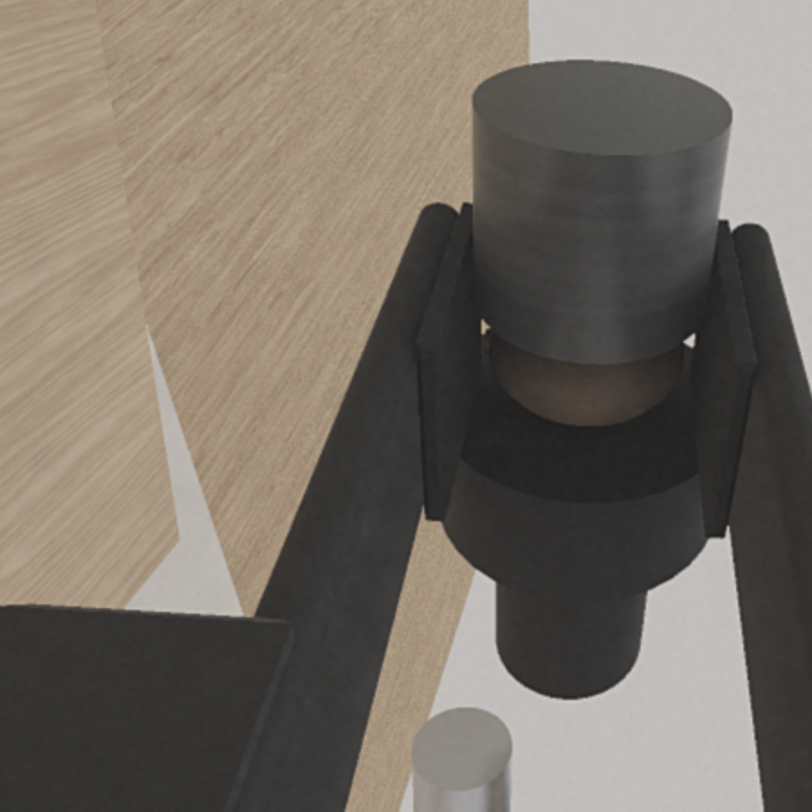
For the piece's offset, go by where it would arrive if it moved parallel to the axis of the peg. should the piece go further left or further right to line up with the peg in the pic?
further left
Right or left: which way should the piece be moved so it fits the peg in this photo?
left
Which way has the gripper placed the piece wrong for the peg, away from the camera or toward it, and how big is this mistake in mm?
Away from the camera, 4 mm.
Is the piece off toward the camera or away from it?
away
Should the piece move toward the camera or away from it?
toward
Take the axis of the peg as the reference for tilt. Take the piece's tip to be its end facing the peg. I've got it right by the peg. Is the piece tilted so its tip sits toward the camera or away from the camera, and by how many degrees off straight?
Tip away from the camera, 8.6°
